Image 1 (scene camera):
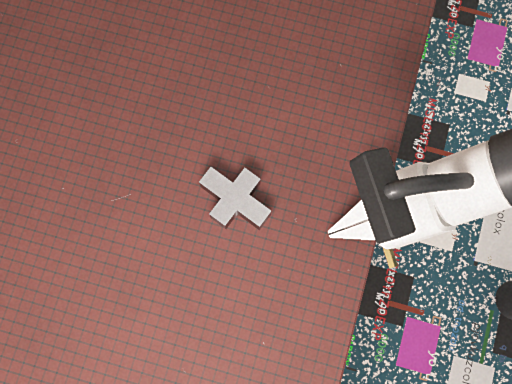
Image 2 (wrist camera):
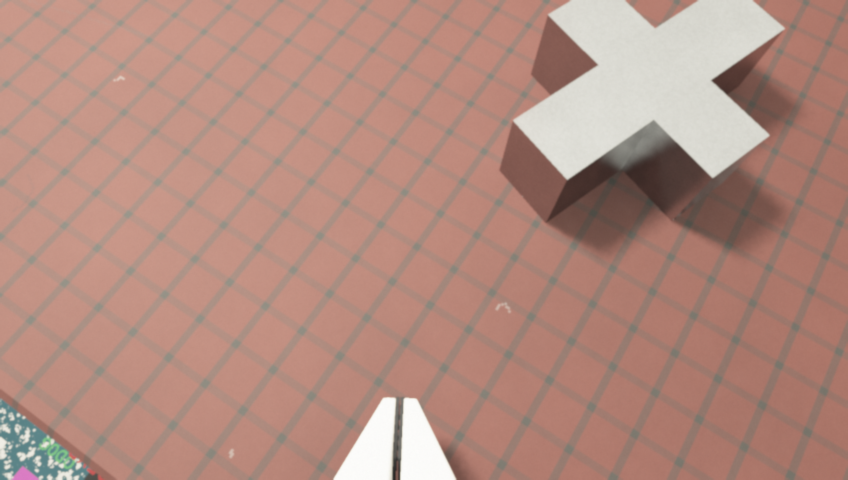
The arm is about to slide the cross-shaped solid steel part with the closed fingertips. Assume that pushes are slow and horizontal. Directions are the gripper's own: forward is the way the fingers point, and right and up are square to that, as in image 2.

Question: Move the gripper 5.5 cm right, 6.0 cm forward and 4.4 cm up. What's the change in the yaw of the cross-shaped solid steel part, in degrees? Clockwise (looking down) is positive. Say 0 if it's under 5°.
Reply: 0
